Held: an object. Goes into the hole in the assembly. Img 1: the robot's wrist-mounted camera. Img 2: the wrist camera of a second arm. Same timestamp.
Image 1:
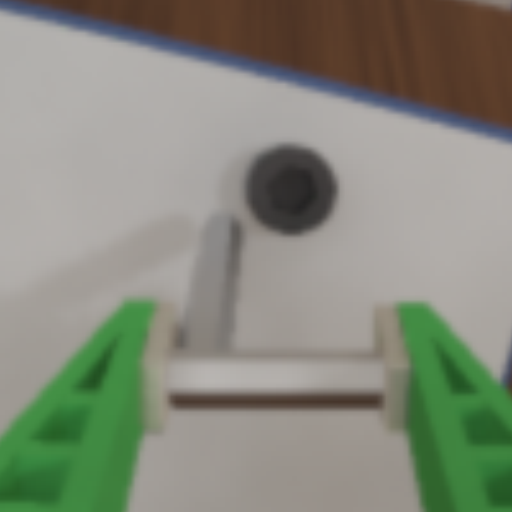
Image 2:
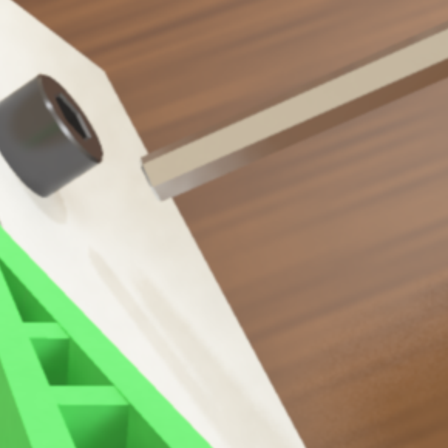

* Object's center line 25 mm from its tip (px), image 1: (213, 290)

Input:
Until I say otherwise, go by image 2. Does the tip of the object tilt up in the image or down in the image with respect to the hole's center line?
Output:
Up
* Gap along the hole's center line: 2.5 mm
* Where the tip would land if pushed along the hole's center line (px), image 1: (221, 227)
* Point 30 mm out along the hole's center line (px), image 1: (324, 210)
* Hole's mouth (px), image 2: (72, 116)

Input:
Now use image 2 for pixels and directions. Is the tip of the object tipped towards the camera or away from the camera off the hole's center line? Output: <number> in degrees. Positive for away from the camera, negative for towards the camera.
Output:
-8.6
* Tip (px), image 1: (222, 229)
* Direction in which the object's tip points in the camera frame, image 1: [0.02, -0.27, 0.96]
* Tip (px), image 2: (148, 180)

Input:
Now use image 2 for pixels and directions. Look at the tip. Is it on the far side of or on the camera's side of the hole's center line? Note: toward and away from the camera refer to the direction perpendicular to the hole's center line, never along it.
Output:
Far side
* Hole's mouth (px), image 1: (292, 190)

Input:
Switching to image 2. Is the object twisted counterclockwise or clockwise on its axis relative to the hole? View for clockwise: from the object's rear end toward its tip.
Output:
Counterclockwise
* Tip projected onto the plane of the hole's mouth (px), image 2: (130, 192)

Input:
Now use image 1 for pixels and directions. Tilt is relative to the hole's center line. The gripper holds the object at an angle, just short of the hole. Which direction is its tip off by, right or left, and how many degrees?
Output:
Right, 6.2 degrees

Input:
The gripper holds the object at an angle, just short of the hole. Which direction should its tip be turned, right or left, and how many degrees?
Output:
Left, 6.2 degrees

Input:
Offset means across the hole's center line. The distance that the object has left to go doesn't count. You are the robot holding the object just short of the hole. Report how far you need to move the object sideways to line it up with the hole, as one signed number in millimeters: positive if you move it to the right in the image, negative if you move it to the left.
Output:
+10.0 mm
